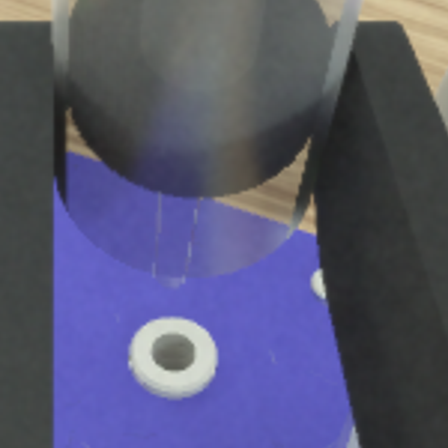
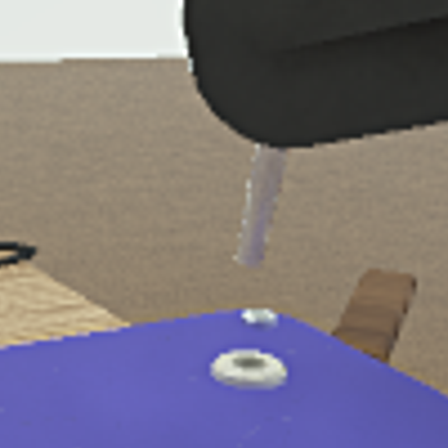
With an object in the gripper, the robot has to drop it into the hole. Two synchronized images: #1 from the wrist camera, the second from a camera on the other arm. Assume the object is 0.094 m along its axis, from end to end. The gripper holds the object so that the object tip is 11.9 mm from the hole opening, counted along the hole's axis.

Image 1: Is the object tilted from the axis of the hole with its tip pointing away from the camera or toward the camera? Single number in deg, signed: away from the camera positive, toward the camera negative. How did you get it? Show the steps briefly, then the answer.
If it were straight, the object would be seen about 34° from end-on
It's seen about 27° from end-on
Its rear end leans 34 - 27 = 7° toward the camera, so its tip points away from the camera
So: 7

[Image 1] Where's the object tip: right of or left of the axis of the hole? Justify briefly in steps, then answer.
Tip at [170, 273], hole at [173, 352]
Gap along the axis ≈ 11.9 mm
Pushed straight in, it lands at [163, 346]
Its miss has a component of 10.9 px left
Scale that way ≈ 10.8 px/mm
Offset = 10.9 / 10.8 = 1.0 mm
So: Left

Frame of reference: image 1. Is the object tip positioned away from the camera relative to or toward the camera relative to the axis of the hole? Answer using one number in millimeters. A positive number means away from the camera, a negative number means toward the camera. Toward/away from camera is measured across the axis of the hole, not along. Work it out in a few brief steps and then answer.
Image 1: tip at [170, 273], hole at [173, 352]
Image 2: tip at [249, 261], hole at [250, 363]
Let g be the gap along the axis, d the offset away from image 1's camera, and s the offset to the right in image 1
s ≈ -1.0 mm
In image 1 it looks 6.7 mm out along the axis: 0.53 g + 0.85 d + 0.01 s = 6.7
In image 2 it looks 11.0 mm out along the axis: 0.93 g + 0.21 d + 0.29 s = 11.0
Solving: g = 12.1 mm, d = 0.4 mm
So: 0.4

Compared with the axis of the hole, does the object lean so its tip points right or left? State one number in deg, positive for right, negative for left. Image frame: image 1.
-1
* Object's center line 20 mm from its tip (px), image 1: [184, 159]
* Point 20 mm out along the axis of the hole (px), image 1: [186, 226]
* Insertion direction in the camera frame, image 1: [0.00, 0.63, 0.78]
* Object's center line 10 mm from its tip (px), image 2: [267, 174]
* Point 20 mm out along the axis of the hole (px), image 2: [264, 188]
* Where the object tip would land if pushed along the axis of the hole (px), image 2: [240, 364]
